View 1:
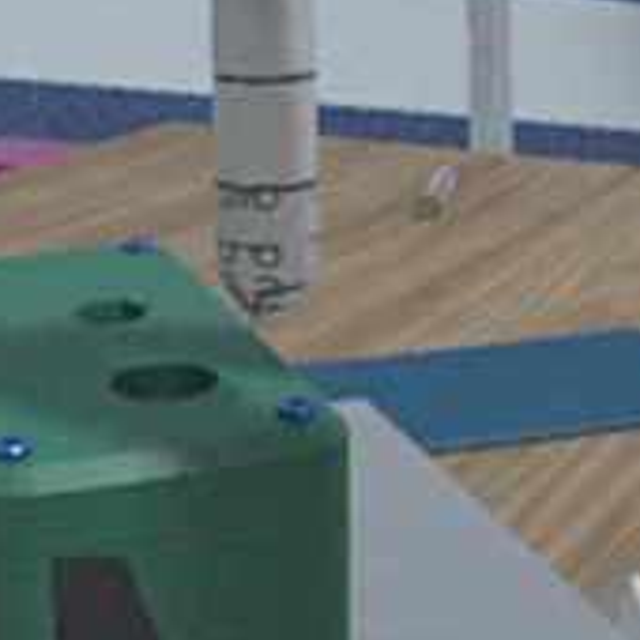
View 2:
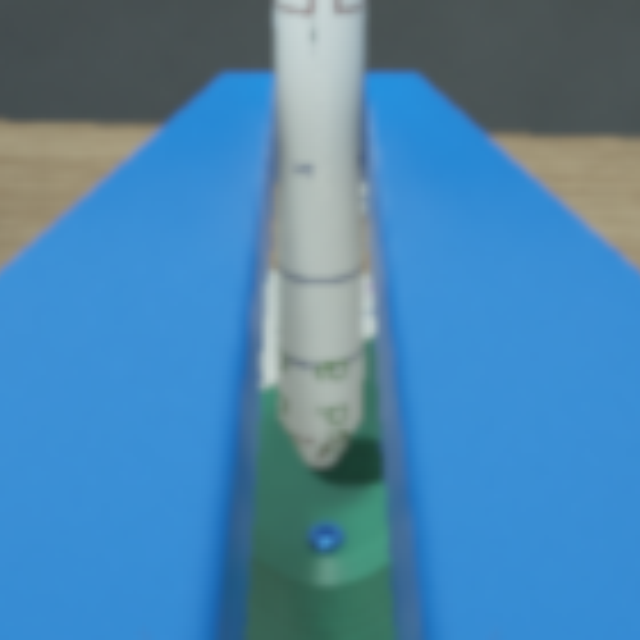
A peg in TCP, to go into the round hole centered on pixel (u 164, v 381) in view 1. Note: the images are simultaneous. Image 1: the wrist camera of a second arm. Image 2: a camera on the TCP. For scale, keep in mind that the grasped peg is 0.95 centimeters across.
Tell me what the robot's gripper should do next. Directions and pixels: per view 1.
Shift the peg 10.2 mm left and 9.7 mm away from the camera. Then push it straight in.
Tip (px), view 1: x=267, y=325
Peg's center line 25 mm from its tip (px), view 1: x=263, y=60
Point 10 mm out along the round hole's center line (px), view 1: x=160, y=287
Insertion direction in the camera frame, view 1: [0.07, 0.98, 0.18]
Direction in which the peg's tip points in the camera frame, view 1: [0.04, 0.99, 0.15]
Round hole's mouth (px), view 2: x=354, y=461
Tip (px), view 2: x=320, y=458
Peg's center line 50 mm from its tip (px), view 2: x=320, y=33
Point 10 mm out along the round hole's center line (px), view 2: x=352, y=386
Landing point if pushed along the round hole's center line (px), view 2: x=322, y=527
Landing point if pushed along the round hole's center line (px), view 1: x=269, y=411
